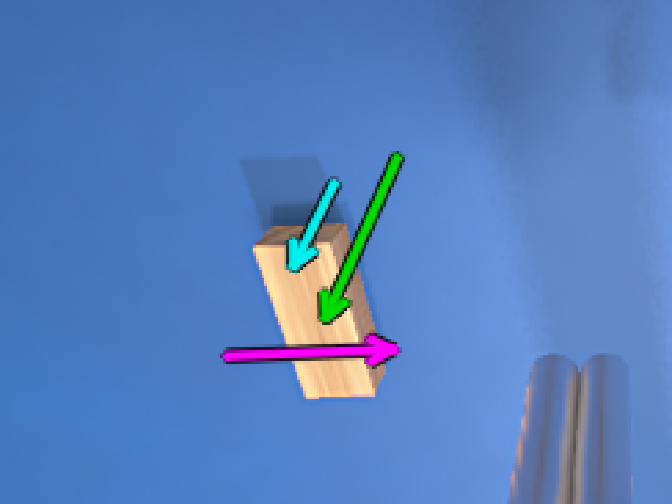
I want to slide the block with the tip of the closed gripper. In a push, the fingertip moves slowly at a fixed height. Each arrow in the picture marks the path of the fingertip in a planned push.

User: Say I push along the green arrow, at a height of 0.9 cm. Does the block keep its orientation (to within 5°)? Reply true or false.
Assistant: false
